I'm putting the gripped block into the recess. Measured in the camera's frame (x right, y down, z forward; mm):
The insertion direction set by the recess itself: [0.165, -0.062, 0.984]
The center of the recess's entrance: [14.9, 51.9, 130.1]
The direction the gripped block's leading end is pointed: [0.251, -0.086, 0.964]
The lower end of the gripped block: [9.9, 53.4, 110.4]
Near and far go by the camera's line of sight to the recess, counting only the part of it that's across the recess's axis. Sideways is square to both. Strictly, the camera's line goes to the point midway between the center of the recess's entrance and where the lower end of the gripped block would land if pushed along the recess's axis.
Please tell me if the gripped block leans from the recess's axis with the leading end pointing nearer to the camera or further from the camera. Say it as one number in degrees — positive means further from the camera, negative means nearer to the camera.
-2.0
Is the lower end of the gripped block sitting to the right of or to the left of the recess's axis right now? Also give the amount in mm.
left, 2 mm
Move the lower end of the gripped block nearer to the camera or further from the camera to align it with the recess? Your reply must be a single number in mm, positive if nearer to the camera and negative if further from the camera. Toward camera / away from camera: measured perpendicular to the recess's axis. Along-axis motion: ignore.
0
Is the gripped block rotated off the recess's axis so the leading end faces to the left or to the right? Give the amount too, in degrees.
right, 4.9°
